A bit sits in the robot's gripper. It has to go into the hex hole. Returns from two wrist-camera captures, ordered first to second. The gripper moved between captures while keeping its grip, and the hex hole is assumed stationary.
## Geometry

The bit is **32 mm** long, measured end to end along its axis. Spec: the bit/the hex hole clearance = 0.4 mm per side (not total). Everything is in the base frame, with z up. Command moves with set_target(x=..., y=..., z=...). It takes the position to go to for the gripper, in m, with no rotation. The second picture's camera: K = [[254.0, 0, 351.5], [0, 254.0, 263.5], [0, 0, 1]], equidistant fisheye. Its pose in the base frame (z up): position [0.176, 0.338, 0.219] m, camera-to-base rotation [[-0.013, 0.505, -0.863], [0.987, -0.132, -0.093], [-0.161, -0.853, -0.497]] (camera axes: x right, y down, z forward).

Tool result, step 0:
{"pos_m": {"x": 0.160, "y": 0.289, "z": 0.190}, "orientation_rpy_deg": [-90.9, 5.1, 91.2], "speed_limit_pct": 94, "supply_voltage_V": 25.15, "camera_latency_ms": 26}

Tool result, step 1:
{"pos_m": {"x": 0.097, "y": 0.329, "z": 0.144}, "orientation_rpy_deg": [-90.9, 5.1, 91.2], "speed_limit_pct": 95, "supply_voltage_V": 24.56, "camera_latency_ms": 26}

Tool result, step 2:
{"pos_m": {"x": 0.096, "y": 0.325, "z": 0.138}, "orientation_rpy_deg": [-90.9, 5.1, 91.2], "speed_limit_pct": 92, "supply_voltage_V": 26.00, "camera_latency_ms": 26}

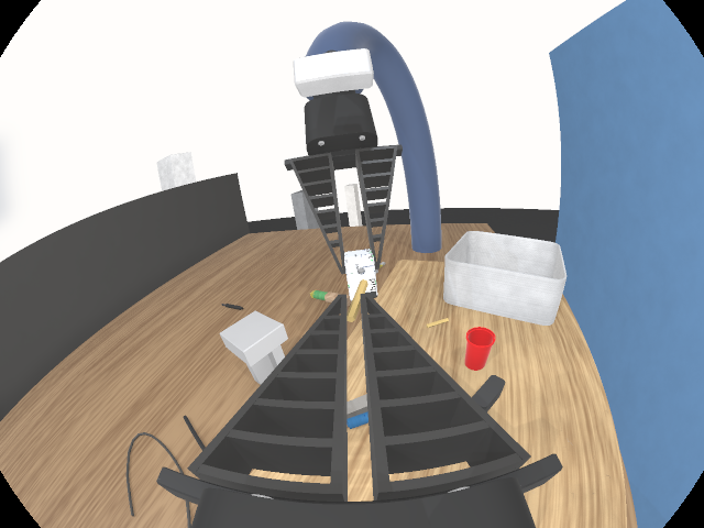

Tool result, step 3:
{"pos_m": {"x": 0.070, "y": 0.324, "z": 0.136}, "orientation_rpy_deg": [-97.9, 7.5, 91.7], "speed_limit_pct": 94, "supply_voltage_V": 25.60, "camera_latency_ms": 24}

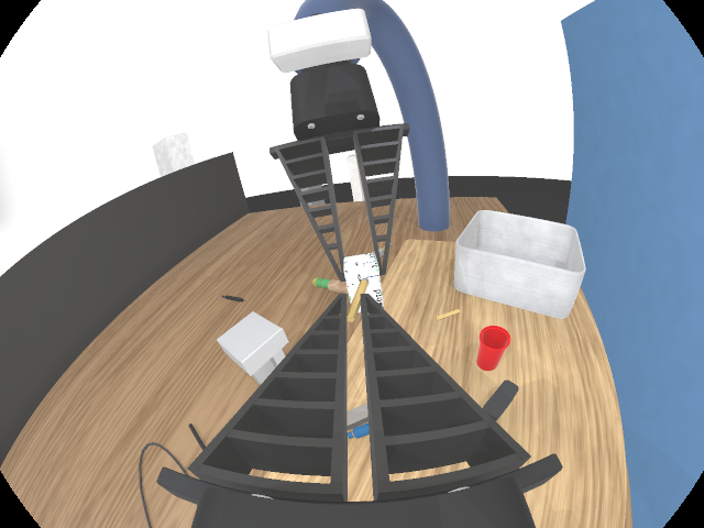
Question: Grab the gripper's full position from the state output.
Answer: {"x": 0.070, "y": 0.324, "z": 0.136}
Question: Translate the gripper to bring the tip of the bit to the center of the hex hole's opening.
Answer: set_target(x=0.069, y=0.324, z=0.136)
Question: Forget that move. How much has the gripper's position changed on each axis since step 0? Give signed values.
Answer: {"x": -0.090, "y": 0.035, "z": -0.054}
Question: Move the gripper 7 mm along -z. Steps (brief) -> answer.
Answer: Now at {"x": 0.070, "y": 0.324, "z": 0.136}
Move by {"x": 0.000, "y": 0.000, "z": -0.007}
x: 0.070 + 0.000 = 0.070
y: 0.324 + 0.000 = 0.324
z: 0.136 - 0.007 = 0.129
So: set_target(x=0.070, y=0.324, z=0.129)
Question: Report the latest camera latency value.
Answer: 24 ms
